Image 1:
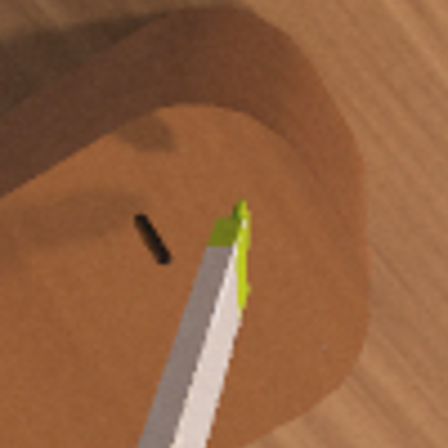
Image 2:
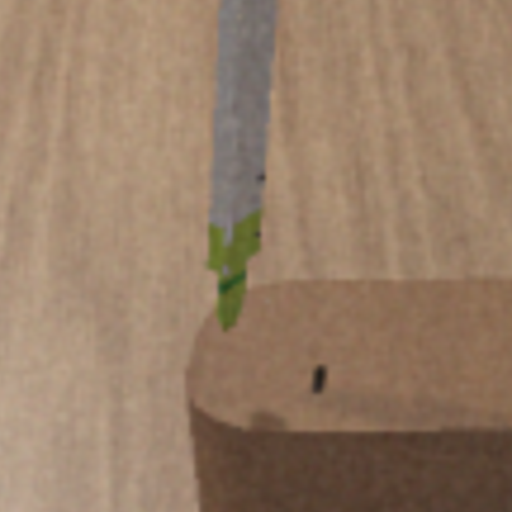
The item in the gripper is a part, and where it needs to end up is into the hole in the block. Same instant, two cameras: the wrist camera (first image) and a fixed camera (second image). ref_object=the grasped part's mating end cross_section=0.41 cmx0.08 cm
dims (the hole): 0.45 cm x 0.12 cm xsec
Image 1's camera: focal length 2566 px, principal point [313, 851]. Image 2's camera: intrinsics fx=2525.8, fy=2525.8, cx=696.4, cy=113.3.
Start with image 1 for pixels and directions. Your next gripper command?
Swing the part's rear end 5 deg right and 6 deg to the near side, pivoting on its tip. Turn it 29 deg counterclockwise, as seen from its rear end. Move the part 6.7 mm left and 5.1 mm to the far side. Then push it straight in.
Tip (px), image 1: [245, 213]
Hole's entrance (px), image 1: [151, 240]
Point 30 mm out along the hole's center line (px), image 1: [124, 383]
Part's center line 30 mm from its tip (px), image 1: [188, 396]
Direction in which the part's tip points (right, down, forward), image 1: [0.10, -0.60, 0.80]
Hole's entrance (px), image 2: [319, 378]
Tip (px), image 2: [229, 327]
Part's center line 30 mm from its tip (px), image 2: [246, 51]
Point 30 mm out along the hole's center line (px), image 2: [299, 110]
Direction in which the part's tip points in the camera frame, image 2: [-0.13, 0.88, 0.45]
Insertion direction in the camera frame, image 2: [-0.01, 0.88, 0.48]
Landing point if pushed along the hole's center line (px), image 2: [234, 376]
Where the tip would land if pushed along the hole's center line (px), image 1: [247, 189]
